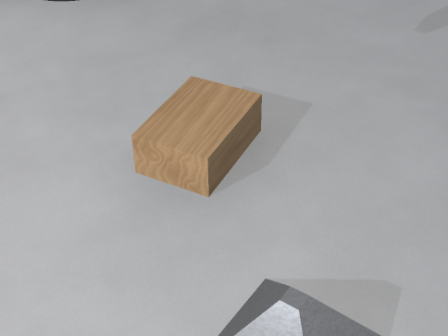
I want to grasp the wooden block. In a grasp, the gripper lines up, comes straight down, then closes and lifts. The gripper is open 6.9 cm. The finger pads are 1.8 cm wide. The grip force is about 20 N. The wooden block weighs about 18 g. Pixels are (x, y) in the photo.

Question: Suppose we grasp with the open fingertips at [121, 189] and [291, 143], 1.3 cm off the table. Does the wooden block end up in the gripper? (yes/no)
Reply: no
